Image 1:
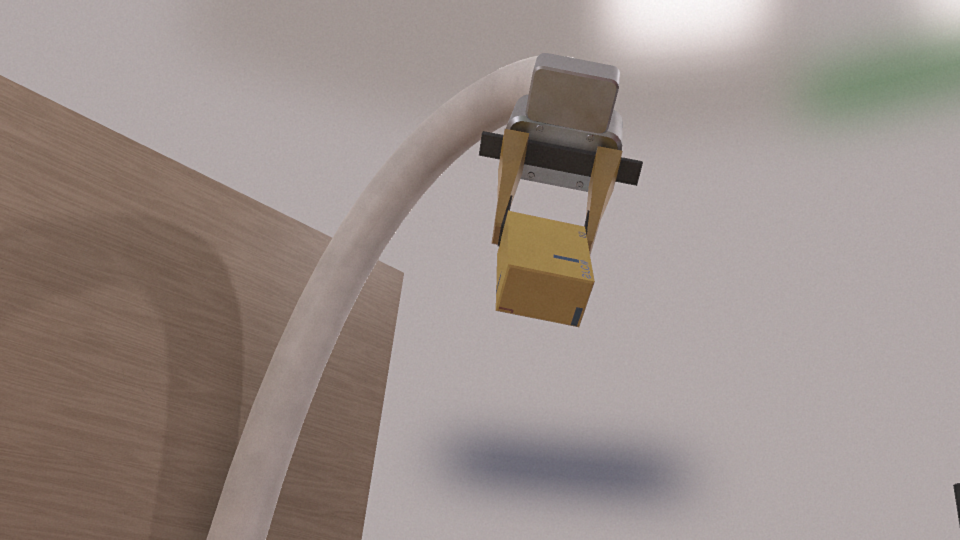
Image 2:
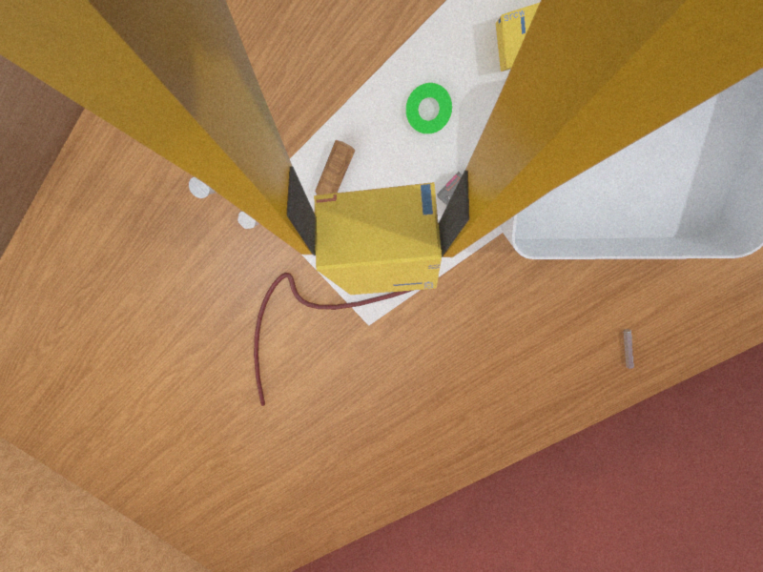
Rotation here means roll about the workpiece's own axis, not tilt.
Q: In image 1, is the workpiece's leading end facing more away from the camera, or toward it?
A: Toward
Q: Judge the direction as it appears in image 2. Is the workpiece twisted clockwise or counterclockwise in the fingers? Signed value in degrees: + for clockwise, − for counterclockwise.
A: -4.4
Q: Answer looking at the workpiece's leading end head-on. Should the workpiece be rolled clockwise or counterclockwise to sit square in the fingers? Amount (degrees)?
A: Counterclockwise, 4.4°
